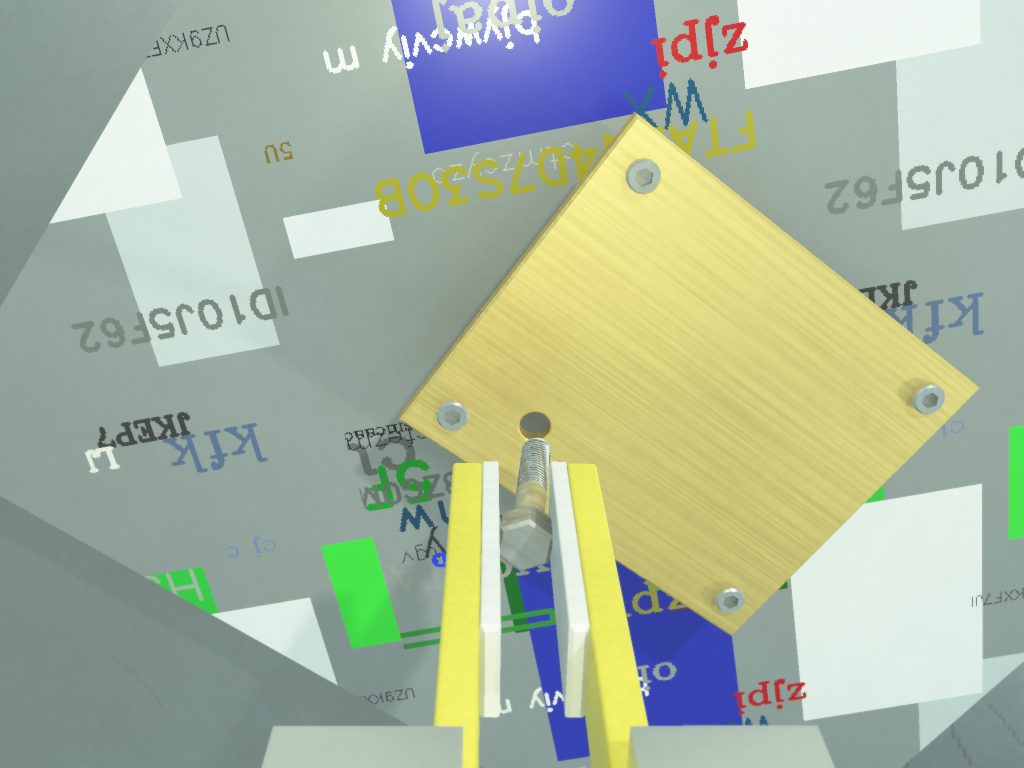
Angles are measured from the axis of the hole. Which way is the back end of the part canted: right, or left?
It's canted left.
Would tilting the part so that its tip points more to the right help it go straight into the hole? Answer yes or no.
no
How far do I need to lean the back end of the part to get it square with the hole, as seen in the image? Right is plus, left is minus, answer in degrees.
6°
